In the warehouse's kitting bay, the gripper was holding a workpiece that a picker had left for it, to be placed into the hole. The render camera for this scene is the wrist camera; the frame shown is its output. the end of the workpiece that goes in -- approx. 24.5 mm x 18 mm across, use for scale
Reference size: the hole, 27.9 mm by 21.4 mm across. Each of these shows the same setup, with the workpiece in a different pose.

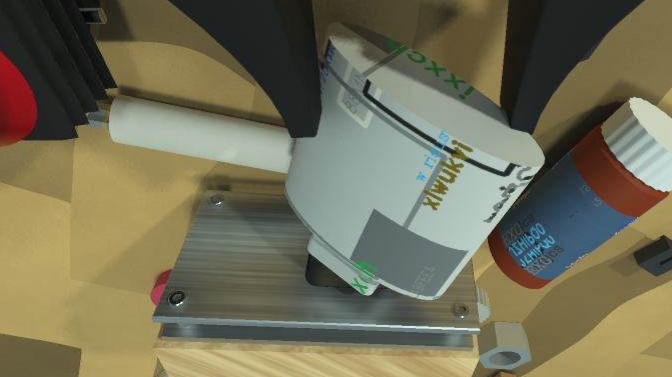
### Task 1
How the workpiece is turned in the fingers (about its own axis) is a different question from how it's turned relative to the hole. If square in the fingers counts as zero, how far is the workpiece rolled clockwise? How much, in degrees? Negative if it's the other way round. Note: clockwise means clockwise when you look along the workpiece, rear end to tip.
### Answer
31

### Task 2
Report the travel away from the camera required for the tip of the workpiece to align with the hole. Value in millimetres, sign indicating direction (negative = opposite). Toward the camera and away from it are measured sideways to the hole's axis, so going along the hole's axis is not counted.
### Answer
4.5

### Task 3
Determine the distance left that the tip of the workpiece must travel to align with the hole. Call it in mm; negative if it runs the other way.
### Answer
-0.2

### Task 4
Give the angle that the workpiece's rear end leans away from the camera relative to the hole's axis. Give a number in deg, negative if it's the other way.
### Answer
-2

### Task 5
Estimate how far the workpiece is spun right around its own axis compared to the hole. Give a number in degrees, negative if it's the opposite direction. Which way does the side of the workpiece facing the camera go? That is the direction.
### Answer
-31

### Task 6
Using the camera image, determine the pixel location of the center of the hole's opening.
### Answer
(352, 256)

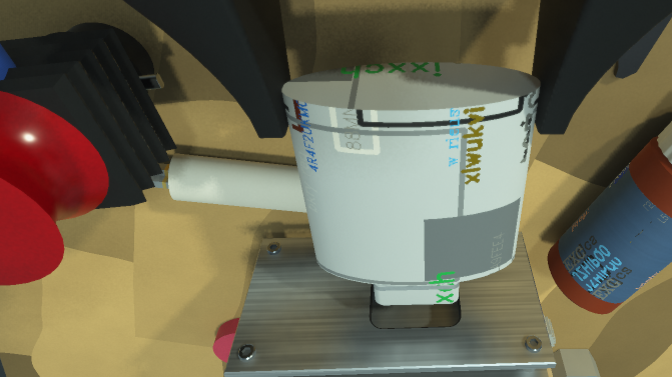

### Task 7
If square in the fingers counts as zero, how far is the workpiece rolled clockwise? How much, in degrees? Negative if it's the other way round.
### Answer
0

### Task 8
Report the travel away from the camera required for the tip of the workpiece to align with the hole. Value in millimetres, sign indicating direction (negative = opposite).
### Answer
2.4

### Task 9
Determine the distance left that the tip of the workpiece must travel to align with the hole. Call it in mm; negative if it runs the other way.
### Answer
0.6

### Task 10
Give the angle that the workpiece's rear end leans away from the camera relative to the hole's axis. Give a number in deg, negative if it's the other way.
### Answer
3

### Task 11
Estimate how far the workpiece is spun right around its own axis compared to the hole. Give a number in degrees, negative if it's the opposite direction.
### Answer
-1

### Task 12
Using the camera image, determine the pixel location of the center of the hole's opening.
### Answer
(414, 295)
